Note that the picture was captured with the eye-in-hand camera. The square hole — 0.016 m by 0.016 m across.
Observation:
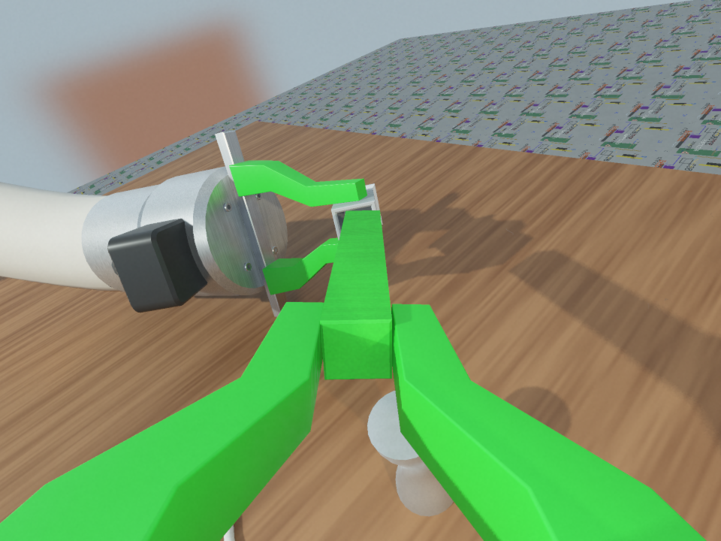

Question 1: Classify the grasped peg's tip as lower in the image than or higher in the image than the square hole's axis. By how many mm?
3.8 mm higher

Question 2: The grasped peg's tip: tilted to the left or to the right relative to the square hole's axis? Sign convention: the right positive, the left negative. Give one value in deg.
1

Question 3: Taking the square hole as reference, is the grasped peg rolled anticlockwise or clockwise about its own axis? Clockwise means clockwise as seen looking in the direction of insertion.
Clockwise

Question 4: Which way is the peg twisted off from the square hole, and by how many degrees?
Clockwise, 10°

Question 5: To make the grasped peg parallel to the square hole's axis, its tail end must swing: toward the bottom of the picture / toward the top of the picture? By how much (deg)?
2 degrees up

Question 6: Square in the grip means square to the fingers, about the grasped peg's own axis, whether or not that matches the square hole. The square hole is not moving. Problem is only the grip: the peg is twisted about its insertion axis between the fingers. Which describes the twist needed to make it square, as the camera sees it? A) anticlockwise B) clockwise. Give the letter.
B
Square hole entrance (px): (357, 226)
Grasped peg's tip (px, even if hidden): (363, 226)
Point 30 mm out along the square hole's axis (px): (356, 245)
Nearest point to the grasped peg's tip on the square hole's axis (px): (357, 235)
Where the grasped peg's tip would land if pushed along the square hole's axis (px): (363, 218)
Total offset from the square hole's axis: 4.6 mm
